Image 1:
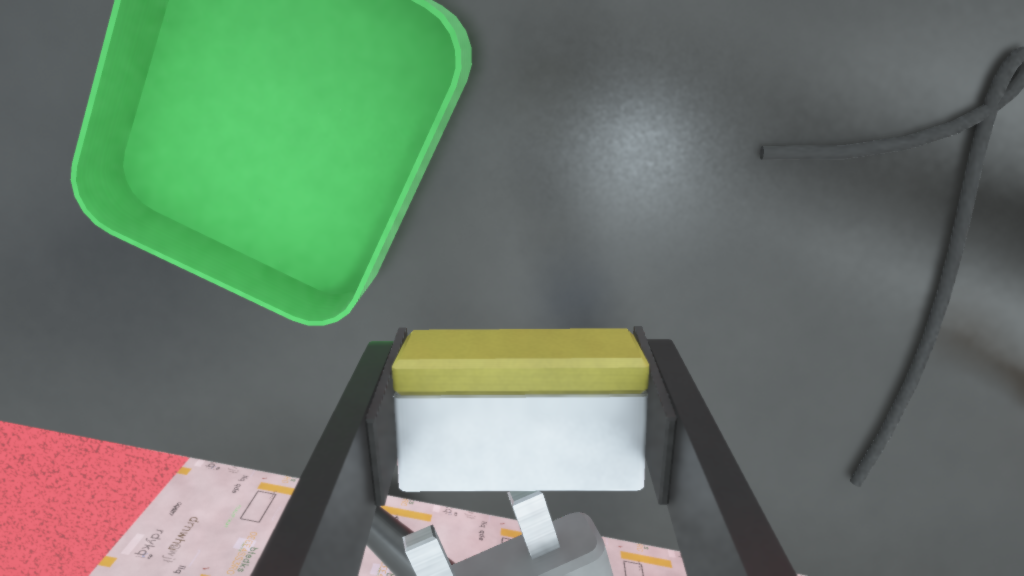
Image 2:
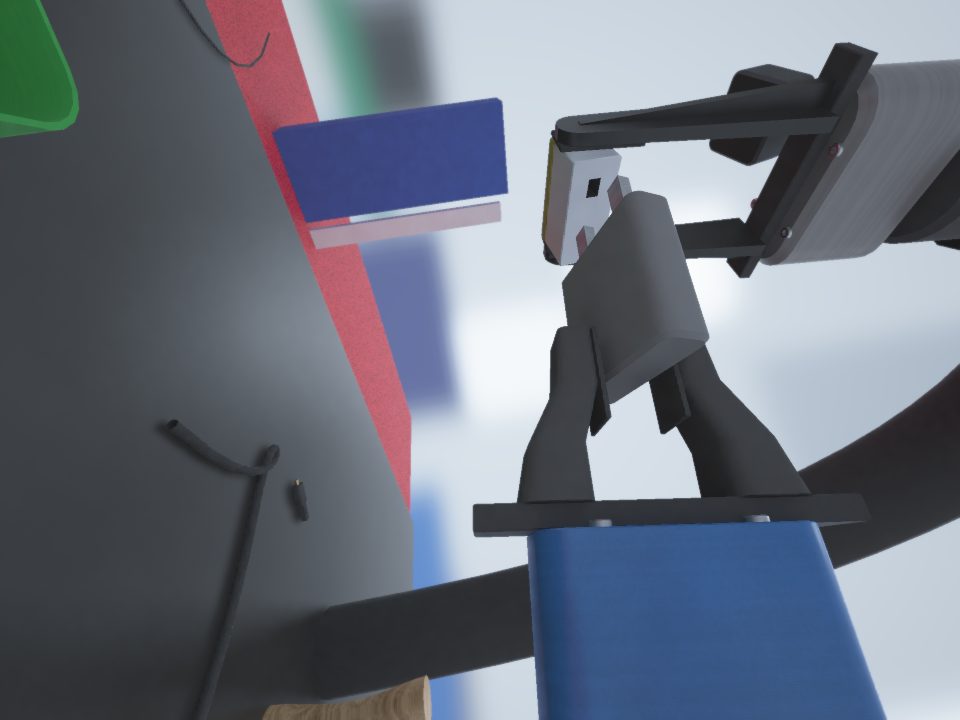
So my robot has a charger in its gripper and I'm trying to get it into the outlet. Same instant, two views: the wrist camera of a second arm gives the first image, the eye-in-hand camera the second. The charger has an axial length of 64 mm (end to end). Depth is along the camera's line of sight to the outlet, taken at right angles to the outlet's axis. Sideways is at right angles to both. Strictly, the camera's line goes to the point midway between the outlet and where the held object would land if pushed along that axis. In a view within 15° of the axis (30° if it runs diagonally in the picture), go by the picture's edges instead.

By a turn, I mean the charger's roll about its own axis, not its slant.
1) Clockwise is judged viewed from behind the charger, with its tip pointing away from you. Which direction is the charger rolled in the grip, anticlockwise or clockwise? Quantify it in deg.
16 degrees clockwise

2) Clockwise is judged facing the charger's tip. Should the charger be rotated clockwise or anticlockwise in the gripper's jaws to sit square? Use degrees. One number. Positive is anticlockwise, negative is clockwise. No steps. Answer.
-16

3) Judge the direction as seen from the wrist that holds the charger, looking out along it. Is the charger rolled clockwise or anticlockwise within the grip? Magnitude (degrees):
16 degrees clockwise

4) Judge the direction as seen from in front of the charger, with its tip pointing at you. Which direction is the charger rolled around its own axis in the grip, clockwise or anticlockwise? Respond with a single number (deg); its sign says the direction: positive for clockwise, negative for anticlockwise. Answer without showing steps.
-16
